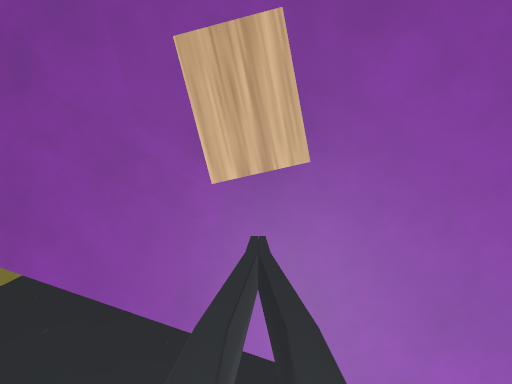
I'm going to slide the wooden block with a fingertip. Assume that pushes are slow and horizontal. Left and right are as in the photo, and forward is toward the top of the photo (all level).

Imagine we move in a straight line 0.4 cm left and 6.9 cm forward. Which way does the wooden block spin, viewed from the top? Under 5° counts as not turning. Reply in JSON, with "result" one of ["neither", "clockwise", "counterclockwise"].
{"result": "neither"}

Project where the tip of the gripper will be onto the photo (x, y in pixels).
[252, 144]

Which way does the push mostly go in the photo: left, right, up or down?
up

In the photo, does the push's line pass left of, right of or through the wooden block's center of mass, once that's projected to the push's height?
Through it
